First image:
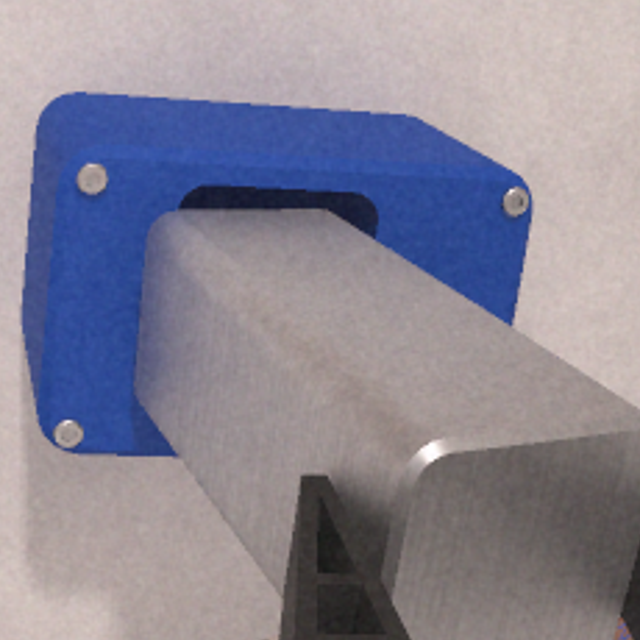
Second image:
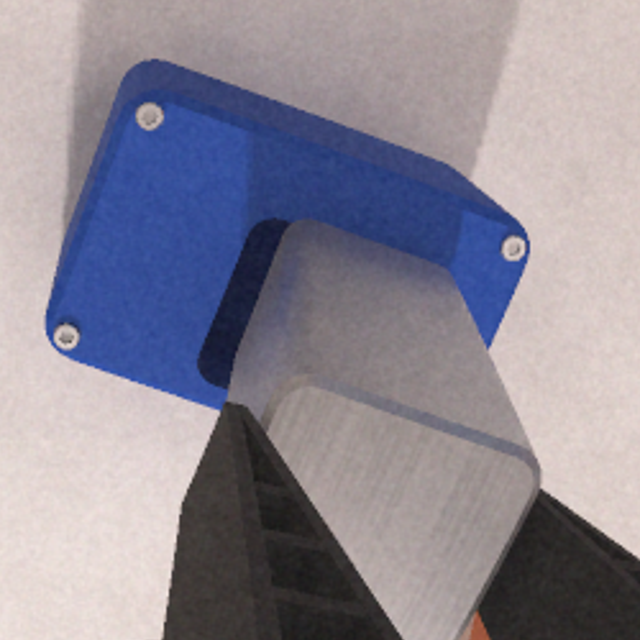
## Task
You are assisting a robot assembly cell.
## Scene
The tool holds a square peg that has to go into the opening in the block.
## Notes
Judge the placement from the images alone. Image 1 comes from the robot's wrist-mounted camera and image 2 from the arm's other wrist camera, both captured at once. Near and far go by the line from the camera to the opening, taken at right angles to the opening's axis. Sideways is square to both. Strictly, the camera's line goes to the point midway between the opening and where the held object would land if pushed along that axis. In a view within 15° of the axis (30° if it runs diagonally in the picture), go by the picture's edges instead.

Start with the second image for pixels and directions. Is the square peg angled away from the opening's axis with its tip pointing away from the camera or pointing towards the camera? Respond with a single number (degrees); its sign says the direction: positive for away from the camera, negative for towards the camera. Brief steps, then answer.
If it were straight, the square peg would be seen about 22° from end-on
It's seen about 17° from end-on
Its rear end leans 22 - 17 = 5° towards the camera, so its tip points away from the camera
So: 5

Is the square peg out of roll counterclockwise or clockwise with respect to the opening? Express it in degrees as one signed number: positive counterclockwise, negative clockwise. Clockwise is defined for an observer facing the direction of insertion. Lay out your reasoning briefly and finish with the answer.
Across its tip, its midline runs from x=264, y=297 to x=421, y=354
Matched to the opening, that would run from x=265, y=295 to x=421, y=355
So it's rolled about 1° counterclockwise
So: 1

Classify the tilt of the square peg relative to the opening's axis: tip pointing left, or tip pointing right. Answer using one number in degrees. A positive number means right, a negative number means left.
6

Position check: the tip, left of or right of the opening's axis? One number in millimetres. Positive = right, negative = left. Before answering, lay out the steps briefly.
Tip at x=344, y=325, opening at x=307, y=324
Gap along the axis ≈ 2.5 mm
Pushed straight in, it lands at x=342, y=321
Its miss has a component of 32.6 px right
Scale that way ≈ 5.09 px/mm
Offset = 32.6 / 5.09 = 6.4 mm
So: 6.4
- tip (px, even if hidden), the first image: x=237, y=308
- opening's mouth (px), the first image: x=270, y=288
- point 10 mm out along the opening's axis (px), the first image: x=285, y=308
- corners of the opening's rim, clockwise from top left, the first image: x=180, y=182, x=382, y=193, x=352, y=386, x=158, y=381
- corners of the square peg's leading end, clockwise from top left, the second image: x=295, y=217, x=454, y=275, x=388, y=428, x=234, y=373
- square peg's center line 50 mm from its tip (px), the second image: x=353, y=419
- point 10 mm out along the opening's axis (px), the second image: x=314, y=342
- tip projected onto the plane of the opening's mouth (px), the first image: x=234, y=303
